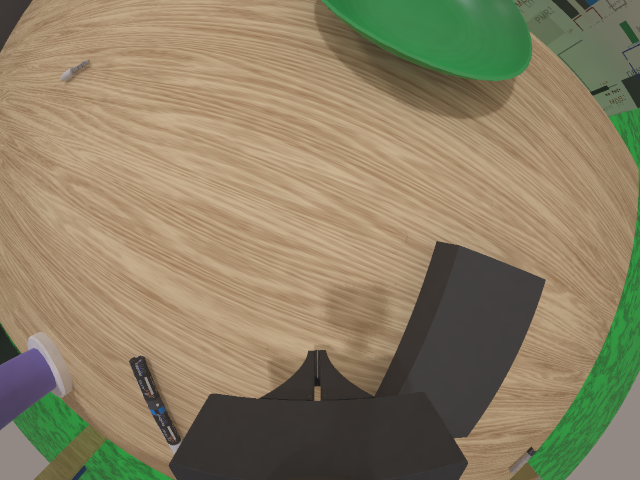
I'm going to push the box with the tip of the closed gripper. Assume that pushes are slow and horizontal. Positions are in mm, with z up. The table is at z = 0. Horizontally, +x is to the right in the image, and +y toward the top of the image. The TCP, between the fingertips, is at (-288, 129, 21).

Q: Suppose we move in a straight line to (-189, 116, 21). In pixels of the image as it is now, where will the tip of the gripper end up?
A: (455, 358)

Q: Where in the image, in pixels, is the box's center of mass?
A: (460, 355)

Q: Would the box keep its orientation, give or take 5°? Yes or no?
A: Yes

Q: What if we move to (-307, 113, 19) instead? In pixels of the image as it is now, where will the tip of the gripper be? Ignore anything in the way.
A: (288, 372)

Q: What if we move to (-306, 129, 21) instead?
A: (287, 354)
